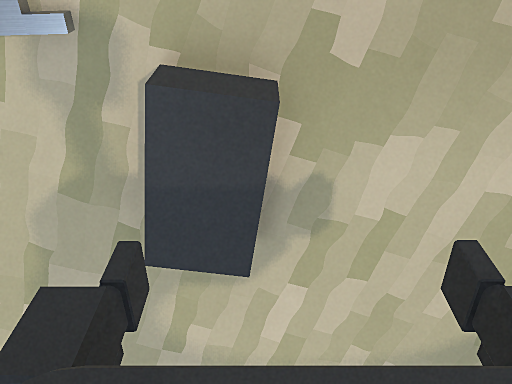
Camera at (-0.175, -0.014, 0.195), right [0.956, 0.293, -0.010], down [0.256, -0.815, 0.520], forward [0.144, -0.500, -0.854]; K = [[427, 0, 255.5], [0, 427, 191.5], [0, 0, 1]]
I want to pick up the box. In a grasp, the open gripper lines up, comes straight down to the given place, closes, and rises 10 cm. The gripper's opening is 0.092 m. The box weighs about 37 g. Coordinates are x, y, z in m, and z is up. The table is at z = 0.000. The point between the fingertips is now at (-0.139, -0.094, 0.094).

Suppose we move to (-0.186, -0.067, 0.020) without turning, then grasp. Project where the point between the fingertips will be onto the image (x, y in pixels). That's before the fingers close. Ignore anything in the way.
(198, 67)

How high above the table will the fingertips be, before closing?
0.020 m

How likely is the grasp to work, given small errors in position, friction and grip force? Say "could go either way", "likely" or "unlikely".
could go either way
